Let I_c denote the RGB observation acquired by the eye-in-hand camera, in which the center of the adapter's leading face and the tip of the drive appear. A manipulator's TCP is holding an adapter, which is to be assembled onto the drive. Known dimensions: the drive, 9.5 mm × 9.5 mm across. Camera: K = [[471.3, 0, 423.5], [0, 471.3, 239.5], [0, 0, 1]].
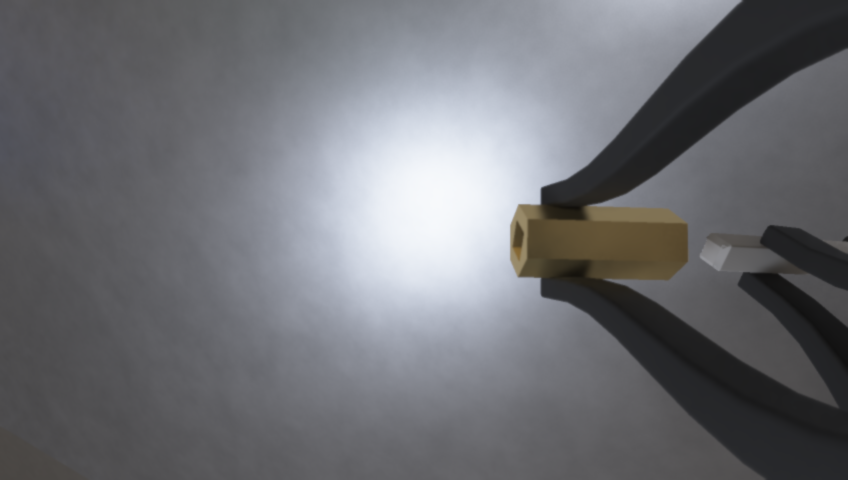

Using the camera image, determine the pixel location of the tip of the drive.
[710, 251]
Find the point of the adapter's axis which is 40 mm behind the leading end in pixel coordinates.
[544, 241]
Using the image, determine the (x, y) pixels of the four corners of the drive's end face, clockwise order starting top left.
[706, 235], [724, 246], [713, 267], [697, 255]
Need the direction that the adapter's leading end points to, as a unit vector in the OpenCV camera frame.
[1.00, 0.02, 0.07]
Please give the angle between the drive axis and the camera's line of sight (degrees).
46°
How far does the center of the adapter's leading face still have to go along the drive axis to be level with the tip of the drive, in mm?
16 mm
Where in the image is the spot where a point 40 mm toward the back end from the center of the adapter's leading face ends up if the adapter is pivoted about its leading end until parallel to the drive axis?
[553, 237]
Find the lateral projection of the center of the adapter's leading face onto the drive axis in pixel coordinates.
[667, 248]
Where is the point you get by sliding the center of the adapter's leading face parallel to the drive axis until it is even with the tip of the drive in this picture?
[711, 246]
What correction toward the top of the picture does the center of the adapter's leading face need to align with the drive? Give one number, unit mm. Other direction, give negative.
-2
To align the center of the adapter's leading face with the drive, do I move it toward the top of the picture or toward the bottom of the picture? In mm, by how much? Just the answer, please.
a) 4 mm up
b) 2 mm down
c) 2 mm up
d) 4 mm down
b
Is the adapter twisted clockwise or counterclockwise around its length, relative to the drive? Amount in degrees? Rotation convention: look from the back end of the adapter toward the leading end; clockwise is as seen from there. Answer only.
0°
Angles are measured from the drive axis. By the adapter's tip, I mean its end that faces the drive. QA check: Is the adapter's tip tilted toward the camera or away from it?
The tip is tilted 9° toward the camera.
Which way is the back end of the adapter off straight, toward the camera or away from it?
Away from the camera, by 9°.
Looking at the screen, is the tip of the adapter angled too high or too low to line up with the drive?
Too high
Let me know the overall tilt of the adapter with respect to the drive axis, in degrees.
9°
